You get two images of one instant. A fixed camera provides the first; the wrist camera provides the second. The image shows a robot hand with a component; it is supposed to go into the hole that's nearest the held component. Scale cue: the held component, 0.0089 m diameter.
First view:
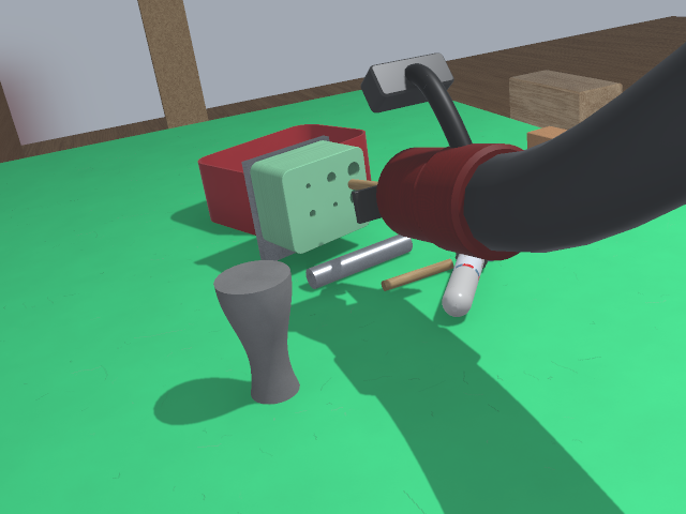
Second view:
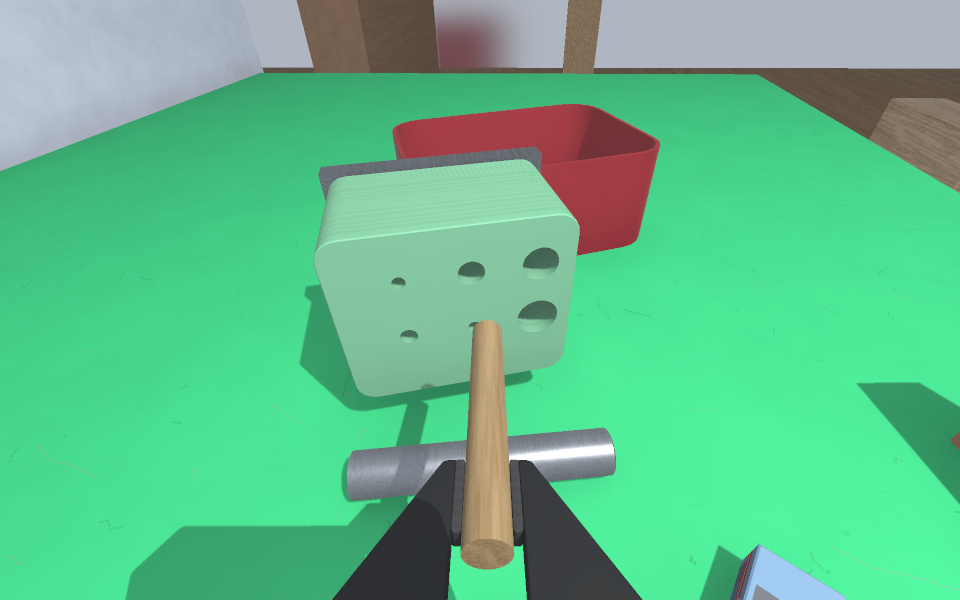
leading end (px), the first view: [352, 184]
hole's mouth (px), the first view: [331, 177]
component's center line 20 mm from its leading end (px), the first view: [363, 185]
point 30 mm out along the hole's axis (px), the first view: [352, 182]
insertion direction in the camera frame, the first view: [-0.62, -0.24, 0.75]
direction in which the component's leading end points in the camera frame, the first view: [-0.43, -0.14, 0.89]
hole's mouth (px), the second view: [471, 273]
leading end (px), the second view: [487, 332]
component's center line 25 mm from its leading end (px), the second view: [487, 388]
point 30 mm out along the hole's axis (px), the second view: [488, 329]
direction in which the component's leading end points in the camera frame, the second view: [0.00, -0.49, 0.87]
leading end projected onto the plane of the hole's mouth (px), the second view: [470, 275]
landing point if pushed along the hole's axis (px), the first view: [331, 178]
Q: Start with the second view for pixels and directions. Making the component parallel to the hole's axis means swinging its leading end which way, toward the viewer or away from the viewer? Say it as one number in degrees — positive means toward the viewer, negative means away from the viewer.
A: 12
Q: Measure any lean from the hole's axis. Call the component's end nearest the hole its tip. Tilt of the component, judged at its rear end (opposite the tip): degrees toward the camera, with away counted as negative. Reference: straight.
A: 12°
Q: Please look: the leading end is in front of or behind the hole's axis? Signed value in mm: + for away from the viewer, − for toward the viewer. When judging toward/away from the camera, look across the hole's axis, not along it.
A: 0.9
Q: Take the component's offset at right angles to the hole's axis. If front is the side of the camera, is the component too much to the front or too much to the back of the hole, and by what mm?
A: Too much to the back, 0.9 mm.
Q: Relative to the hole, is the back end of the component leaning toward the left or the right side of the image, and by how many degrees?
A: Toward the left side, 9 degrees
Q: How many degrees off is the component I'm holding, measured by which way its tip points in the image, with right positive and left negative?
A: 9°
